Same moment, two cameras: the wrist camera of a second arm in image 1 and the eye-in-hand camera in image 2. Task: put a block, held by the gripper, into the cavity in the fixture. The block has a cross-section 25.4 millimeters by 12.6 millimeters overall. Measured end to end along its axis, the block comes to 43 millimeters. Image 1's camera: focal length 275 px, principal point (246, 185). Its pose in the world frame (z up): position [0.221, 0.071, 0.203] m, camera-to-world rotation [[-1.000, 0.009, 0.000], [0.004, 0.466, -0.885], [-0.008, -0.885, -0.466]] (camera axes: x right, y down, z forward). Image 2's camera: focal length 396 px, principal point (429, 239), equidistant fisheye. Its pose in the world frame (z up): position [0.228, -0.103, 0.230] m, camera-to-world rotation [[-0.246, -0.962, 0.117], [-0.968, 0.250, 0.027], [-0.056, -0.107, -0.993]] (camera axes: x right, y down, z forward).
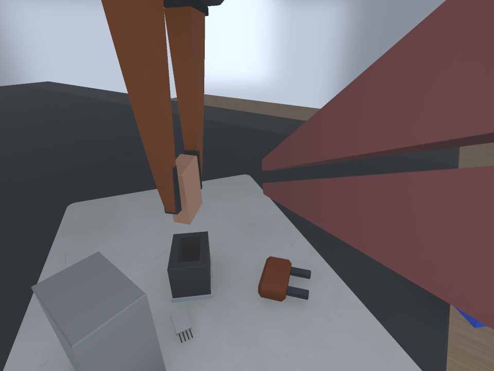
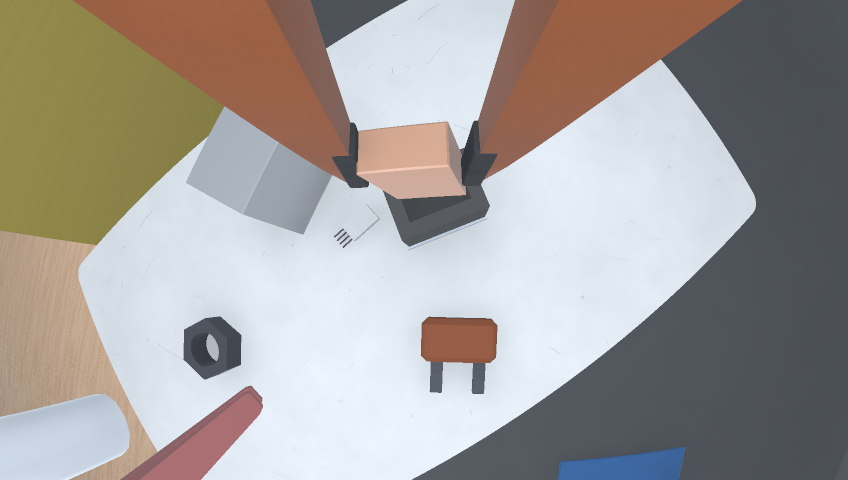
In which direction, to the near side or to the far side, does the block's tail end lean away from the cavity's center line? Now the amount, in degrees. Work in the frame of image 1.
8° to the near side
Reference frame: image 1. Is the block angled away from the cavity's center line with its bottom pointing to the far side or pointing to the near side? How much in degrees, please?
8° to the far side
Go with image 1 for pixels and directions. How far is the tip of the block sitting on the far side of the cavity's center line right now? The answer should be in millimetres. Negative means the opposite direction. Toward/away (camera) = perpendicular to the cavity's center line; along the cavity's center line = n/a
-1.1
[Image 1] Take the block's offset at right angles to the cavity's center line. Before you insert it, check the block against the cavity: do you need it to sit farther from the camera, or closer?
Farther
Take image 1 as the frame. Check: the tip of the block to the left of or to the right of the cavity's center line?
right
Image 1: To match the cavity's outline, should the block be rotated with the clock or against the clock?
against
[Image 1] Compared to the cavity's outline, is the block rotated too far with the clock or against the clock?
with
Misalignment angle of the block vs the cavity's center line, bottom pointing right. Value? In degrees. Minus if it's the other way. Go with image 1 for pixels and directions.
+1
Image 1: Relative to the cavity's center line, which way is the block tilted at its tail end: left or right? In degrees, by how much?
1° left
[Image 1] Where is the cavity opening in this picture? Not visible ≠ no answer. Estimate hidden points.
(189, 248)
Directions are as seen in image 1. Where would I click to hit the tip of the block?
(188, 212)
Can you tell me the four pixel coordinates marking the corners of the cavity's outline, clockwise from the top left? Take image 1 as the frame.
(180, 237), (200, 236), (199, 260), (176, 262)
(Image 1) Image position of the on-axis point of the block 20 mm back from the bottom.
(185, 191)
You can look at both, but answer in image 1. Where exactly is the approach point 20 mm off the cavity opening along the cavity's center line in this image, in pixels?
(186, 228)
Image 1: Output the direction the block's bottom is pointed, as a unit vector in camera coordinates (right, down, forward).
[0.00, 0.81, 0.58]
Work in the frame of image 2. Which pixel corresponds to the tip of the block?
(431, 180)
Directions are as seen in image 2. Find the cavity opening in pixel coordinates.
(433, 192)
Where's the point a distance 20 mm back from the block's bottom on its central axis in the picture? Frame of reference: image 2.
(419, 167)
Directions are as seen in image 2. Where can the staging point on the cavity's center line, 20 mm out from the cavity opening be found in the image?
(431, 181)
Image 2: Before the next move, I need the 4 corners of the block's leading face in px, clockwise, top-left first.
(399, 168), (463, 163), (464, 193), (399, 197)
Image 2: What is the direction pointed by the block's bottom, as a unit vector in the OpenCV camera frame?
[0.19, 0.06, 0.98]
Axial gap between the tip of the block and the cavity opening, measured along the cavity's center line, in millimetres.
35.5 mm
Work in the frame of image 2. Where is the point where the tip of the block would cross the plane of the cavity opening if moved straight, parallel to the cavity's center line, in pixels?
(435, 200)
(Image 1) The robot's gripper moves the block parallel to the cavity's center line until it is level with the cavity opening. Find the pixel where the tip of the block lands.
(193, 248)
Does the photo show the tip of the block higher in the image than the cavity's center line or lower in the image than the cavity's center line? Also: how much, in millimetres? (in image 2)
3.4 mm lower
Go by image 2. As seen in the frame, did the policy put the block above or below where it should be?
Below
